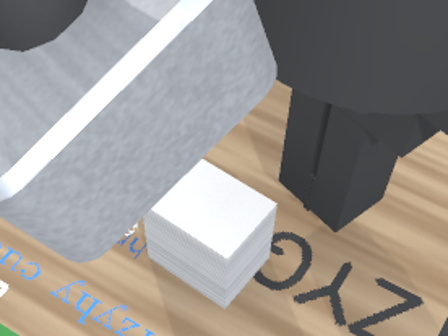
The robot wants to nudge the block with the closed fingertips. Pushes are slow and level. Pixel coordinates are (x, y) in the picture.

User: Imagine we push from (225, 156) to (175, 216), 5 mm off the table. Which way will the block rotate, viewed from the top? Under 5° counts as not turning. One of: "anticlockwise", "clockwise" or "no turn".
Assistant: anticlockwise
